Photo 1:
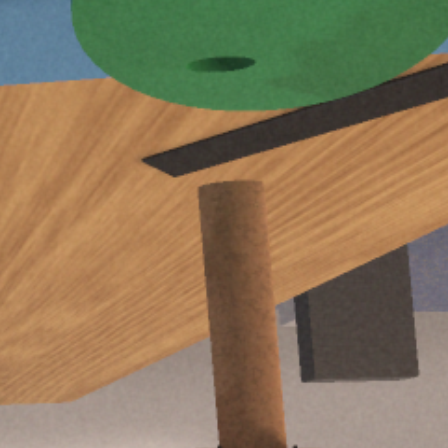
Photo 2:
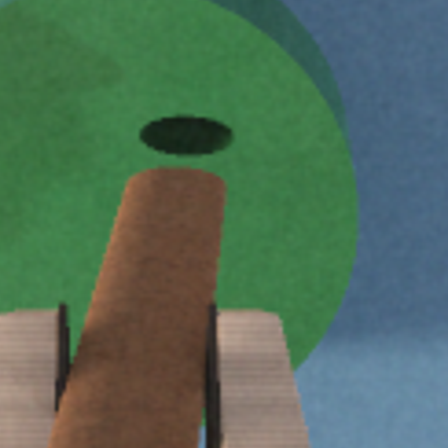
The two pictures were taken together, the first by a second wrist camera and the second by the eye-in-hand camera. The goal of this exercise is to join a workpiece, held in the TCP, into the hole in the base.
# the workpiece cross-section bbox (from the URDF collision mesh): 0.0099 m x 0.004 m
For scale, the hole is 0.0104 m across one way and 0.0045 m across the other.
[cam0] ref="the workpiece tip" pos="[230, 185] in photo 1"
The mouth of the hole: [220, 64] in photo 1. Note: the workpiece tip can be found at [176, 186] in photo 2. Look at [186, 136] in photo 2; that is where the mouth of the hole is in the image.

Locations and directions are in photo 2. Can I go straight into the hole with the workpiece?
Yes. It's lined up and straight, so push it straight in.
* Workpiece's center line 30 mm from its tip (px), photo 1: [248, 388]
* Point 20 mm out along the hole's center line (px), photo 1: [232, 198]
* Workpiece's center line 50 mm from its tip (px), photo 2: [132, 399]
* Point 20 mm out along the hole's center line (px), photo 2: [175, 191]
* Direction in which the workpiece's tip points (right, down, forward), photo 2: [0.06, -0.38, 0.92]
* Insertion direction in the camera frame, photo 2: [0.06, -0.38, 0.92]
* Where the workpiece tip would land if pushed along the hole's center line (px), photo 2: [186, 136]
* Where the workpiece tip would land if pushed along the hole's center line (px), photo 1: [220, 64]
